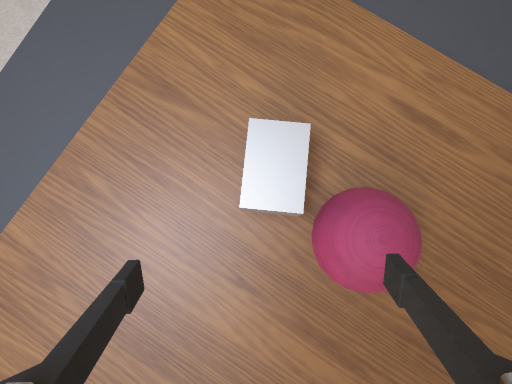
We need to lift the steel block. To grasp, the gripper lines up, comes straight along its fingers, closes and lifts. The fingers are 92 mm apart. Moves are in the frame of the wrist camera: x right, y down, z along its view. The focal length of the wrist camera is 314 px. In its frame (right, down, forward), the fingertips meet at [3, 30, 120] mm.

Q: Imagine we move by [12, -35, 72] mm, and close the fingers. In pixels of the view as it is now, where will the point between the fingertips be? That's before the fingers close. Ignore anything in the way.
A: [279, 183]

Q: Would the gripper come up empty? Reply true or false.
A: true
